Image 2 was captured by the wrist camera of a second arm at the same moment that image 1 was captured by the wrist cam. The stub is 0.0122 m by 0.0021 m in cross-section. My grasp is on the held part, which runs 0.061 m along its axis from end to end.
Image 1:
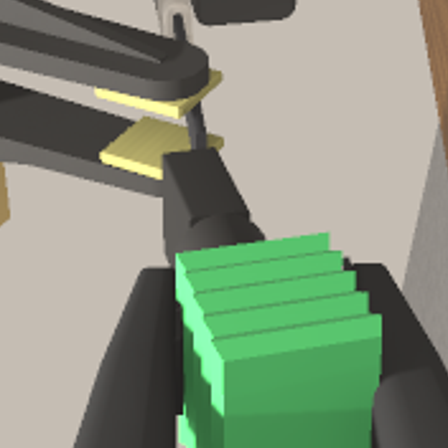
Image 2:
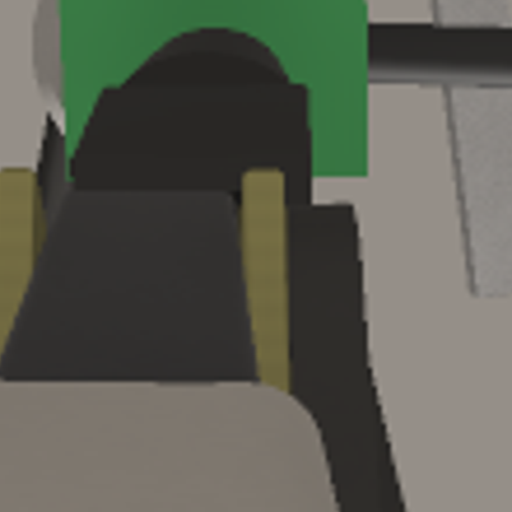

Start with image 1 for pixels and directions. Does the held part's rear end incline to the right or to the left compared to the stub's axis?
Right
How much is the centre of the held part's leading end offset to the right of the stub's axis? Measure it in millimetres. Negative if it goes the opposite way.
-3.4
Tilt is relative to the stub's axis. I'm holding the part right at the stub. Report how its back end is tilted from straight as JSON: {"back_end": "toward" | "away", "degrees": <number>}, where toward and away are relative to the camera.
{"back_end": "toward", "degrees": 3}
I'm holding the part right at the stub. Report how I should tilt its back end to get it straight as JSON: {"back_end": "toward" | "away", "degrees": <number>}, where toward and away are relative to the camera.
{"back_end": "away", "degrees": 3}
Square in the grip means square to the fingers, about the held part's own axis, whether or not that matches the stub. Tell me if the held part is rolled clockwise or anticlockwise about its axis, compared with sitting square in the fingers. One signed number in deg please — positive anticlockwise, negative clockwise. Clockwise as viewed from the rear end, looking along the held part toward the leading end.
0
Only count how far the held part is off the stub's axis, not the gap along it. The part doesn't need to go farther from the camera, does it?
Yes, it does.
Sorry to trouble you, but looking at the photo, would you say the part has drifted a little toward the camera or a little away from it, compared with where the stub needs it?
toward
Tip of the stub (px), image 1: (202, 160)
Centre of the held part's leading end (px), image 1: (189, 200)
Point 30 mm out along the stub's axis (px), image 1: (222, 261)
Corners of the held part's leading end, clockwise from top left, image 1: (160, 152), (216, 145), (216, 246), (163, 253)
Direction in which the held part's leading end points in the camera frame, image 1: [-0.24, -0.40, 0.89]
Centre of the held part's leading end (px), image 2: (191, 208)
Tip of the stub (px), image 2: (146, 205)
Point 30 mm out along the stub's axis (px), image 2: (155, 135)
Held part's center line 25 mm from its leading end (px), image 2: (207, 121)
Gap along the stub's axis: 16.9 mm
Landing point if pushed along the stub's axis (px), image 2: (192, 258)
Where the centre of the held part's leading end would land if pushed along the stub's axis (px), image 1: (180, 147)
